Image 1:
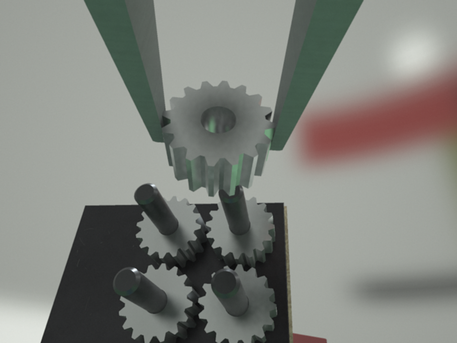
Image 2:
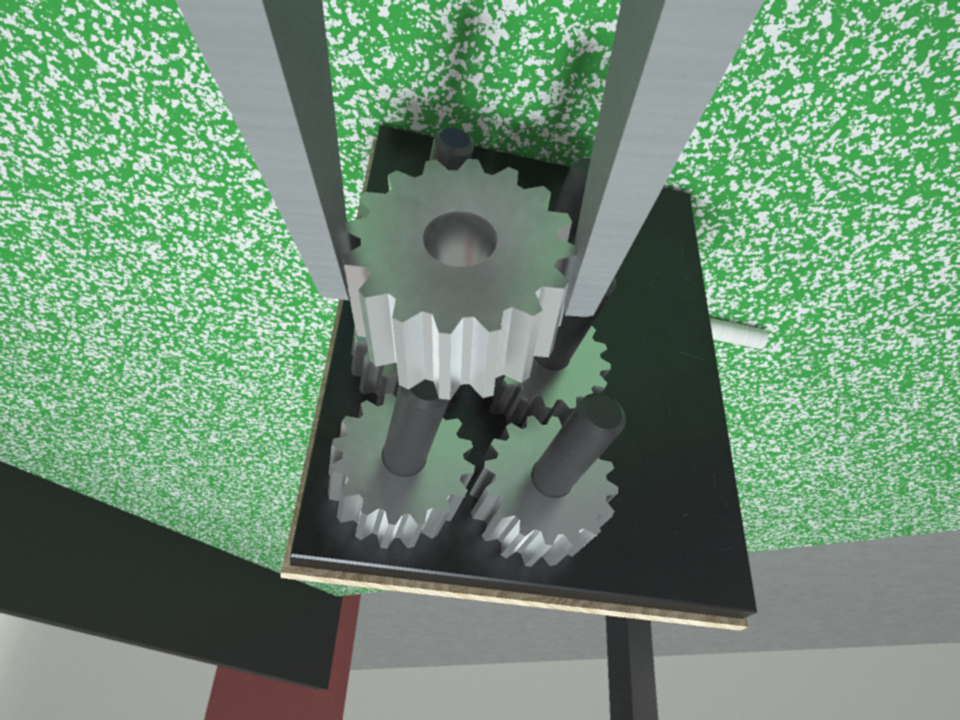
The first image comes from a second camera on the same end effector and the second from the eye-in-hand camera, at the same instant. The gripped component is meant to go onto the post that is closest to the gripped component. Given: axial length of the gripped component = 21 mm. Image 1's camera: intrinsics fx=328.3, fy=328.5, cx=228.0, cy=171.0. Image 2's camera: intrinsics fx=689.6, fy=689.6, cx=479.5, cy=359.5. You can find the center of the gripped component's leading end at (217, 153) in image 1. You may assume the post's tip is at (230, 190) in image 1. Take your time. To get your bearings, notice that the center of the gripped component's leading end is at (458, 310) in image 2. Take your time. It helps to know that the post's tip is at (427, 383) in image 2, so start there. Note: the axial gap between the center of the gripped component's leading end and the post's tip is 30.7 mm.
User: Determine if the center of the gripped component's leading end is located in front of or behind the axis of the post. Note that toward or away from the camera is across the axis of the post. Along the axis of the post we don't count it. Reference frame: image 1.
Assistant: Behind

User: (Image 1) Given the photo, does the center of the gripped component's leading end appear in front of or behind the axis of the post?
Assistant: Behind

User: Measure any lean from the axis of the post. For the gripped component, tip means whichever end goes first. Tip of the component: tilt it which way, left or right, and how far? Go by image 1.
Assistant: 10° to the right

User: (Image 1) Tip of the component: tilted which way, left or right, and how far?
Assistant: 10° to the left

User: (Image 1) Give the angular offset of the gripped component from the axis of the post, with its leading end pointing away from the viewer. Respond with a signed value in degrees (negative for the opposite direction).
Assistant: 3

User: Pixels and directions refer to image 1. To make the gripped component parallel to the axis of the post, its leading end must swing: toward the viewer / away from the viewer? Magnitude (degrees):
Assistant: Toward, 3 degrees

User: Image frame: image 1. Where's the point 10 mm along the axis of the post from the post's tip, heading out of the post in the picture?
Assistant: (227, 179)

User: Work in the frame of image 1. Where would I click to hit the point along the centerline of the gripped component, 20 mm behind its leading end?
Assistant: (218, 121)

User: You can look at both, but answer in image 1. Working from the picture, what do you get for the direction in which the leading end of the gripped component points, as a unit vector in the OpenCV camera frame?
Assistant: [-0.04, 0.54, 0.84]

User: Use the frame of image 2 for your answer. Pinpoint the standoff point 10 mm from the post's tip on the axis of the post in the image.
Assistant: (434, 361)

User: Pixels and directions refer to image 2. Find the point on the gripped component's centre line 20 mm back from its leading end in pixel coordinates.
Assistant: (460, 243)

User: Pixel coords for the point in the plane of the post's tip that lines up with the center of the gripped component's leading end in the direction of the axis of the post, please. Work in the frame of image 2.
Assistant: (433, 385)

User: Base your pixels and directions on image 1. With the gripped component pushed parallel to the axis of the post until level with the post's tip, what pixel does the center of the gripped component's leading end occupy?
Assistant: (227, 189)

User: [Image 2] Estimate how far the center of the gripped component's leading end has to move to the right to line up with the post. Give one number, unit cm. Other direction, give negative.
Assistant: -0.15
